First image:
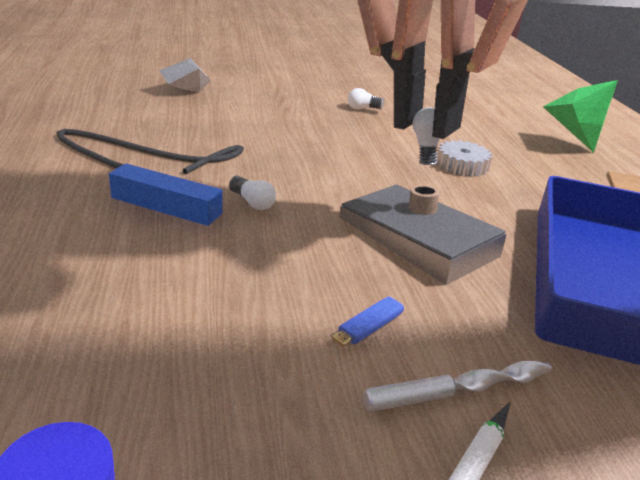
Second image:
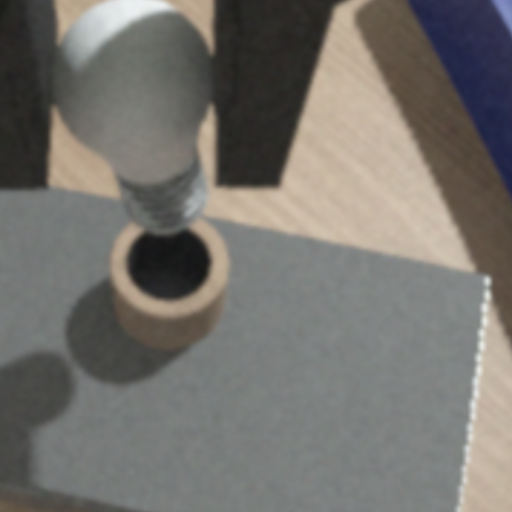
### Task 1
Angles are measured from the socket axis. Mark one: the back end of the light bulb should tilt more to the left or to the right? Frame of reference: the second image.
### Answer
right
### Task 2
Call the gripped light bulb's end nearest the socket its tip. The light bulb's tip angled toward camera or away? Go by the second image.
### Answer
toward
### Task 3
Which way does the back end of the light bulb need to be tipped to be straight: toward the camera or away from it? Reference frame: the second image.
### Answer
The back end needs to be tipped toward the camera.
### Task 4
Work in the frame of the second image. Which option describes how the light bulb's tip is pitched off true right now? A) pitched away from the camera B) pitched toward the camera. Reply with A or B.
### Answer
B
